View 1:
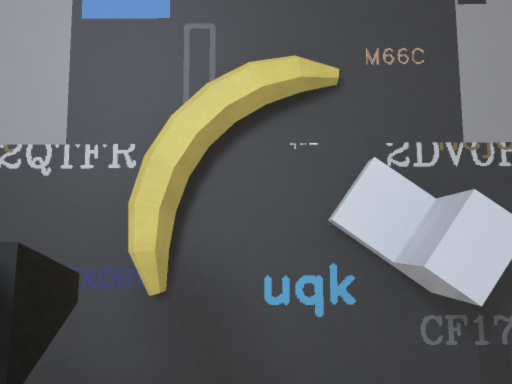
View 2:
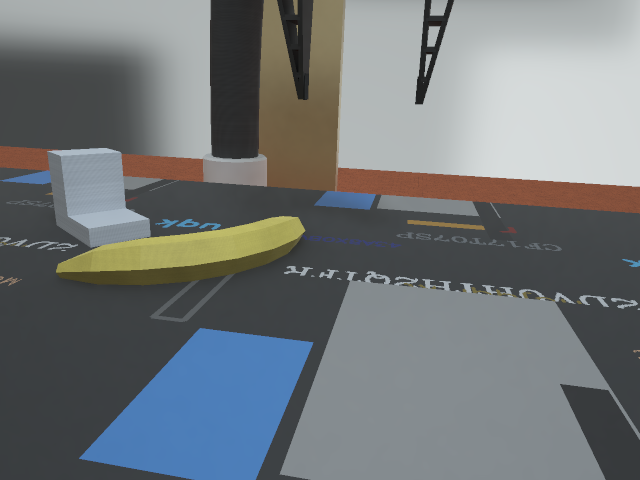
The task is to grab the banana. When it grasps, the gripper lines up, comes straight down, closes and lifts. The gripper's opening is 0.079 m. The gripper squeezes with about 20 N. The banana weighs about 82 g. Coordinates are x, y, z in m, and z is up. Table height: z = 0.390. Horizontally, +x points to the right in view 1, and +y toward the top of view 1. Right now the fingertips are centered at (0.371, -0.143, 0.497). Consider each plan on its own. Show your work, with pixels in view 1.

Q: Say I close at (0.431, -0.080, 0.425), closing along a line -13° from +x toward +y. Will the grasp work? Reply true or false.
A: Open fingertips: (94, 140) and (234, 171)
Their height above the table: 0.035 m
Way in: clear.
Between the pads: nothing. They close 0.009 m short of it.
Answer: false

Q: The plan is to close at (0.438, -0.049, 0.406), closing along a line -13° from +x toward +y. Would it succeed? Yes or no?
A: Open fingertips: (120, 96) and (248, 124)
Their height above the table: 0.016 m
Way in: clear.
The fingers overlap it by 0.010 m from their tips.
They meet a corner or a slope.
That's too steep for friction to hold.
Answer: No

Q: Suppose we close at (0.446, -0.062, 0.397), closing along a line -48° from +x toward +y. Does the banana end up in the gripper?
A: Open fingertips: (156, 89) and (241, 182)
Their height above the table: 0.007 m
Way in: clear.
The fingers overlap it by 0.018 m from their tips.
Width at the pads: 0.031 m
Once gripped, the pads press on it about 5° from head-on.
Weight: about 82 g
Center of mass: (204, 143), 0.011 m horizontally from the middle of where it's gripped
The pads can hold that.
Answer: Yes.

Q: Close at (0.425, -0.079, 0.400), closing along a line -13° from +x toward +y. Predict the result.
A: Open fingertips: (99, 148) and (226, 176)
Their height above the table: 0.010 m
Way in: clear.
The fingers overlap it by 0.016 m from their tips.
Width at the pads: 0.033 m
Once gripped, the pads press on it about 10° from head-on.
Weight: about 82 g
Center of mass: (204, 143), 0.026 m horizontally from the middle of where it's gripped
The pads can hold that.
Answer: It's held firmly, and lifts cleanly.

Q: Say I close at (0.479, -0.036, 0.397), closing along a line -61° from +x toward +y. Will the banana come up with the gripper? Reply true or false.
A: Open fingertips: (222, 41) and (283, 149)
Their height above the table: 0.007 m
Way in: clear.
The fingers overlap it by 0.018 m from their tips.
Width at the pads: 0.028 m
Once gripped, the pads press on it head-on.
Weight: about 82 g
Center of mass: (204, 143), 0.045 m horizontally from the middle of where it's gripped
The pads can hold that.
Answer: true

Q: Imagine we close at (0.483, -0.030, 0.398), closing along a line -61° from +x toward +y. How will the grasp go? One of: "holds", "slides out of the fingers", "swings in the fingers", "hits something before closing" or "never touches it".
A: Open fingertips: (229, 33) and (289, 140)
Their height above the table: 0.008 m
Way in: clear.
The fingers overlap it by 0.018 m from their tips.
Width at the pads: 0.029 m
Once gripped, the pads press on it head-on.
Weight: about 82 g
Center of mass: (204, 143), 0.050 m horizontally from the middle of where it's gripped
The pads can hold that.
Answer: holds
